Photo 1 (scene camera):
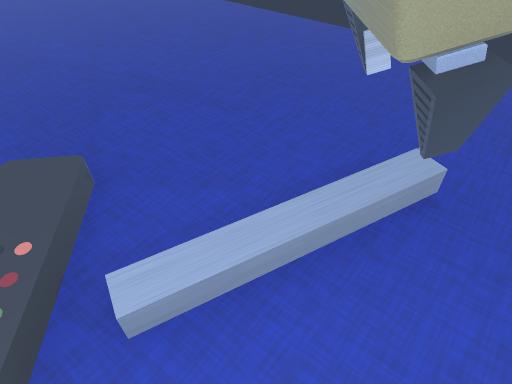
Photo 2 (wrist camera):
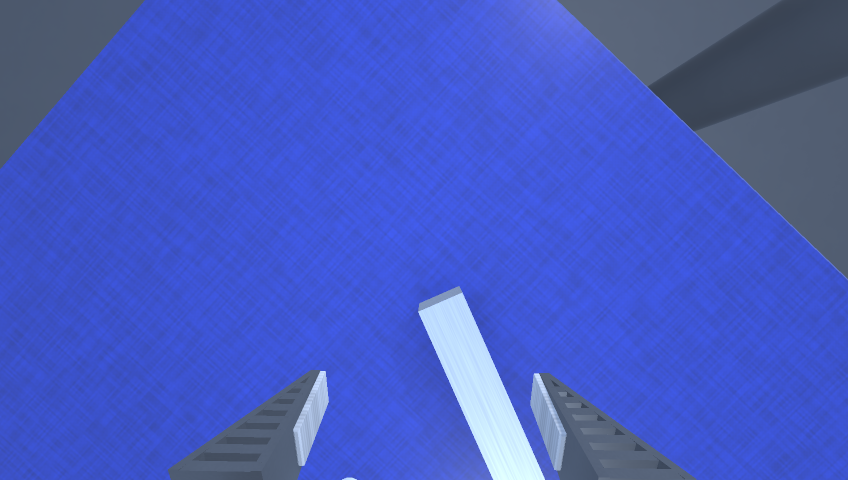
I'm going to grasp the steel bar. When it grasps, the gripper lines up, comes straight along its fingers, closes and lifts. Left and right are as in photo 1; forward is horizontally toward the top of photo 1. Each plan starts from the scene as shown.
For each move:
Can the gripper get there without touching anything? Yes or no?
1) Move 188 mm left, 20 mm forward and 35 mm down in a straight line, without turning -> No
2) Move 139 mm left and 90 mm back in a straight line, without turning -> Yes
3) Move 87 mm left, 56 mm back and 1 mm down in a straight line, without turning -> Yes
